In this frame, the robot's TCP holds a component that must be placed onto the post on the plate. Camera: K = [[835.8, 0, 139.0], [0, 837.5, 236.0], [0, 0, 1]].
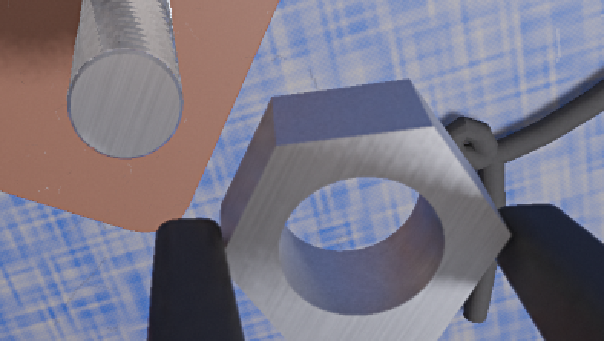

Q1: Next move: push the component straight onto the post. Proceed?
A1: Not yet. Swing the component's rear end 6° right, pivoting on its leading end. Shift the component 24.0 mm left and 10.7 mm to the near side. Then guide it straight on.
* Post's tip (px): (125, 107)
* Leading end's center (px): (345, 189)
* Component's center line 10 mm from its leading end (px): (356, 232)
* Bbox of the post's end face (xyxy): [70, 54, 180, 157]
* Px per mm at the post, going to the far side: 7.2
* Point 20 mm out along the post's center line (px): (124, 175)
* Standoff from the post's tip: 16.3 mm
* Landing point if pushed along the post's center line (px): (318, 133)
